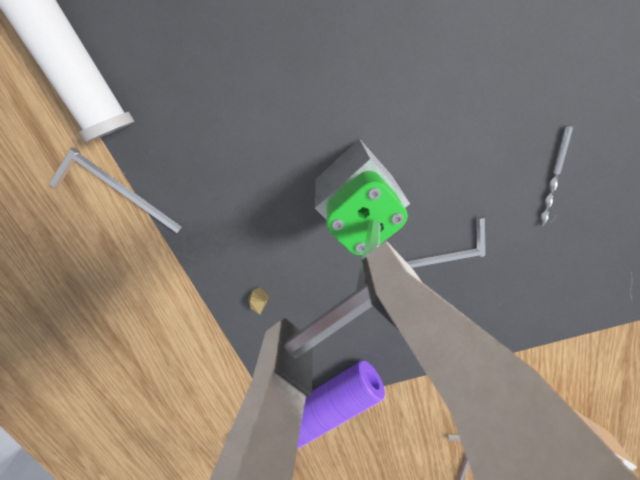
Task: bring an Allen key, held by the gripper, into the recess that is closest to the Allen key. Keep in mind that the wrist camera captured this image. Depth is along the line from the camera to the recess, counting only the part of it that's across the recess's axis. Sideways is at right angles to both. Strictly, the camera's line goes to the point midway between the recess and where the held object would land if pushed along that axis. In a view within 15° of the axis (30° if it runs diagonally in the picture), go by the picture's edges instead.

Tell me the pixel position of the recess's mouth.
(378, 227)
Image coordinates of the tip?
(374, 224)
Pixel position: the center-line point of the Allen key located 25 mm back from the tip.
(372, 240)
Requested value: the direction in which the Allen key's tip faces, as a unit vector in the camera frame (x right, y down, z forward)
[0.17, -0.27, 0.95]
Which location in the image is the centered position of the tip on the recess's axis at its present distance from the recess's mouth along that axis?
(378, 229)
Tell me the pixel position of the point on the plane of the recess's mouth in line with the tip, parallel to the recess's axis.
(374, 222)
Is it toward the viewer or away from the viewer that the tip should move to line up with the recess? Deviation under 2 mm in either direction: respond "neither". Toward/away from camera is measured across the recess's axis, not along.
Away
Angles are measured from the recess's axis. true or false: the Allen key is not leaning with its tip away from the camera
false
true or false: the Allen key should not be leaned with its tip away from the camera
true
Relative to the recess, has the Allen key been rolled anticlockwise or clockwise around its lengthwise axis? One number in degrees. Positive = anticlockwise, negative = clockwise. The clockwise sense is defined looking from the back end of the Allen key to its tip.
-1
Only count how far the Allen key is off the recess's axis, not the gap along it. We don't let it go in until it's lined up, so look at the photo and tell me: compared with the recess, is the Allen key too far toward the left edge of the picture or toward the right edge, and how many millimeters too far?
Toward the left edge, 1.0 mm
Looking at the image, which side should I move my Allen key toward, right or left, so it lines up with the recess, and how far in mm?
Right, 1.0 mm
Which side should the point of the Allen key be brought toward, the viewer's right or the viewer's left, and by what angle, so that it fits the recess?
The viewer's left, 6°
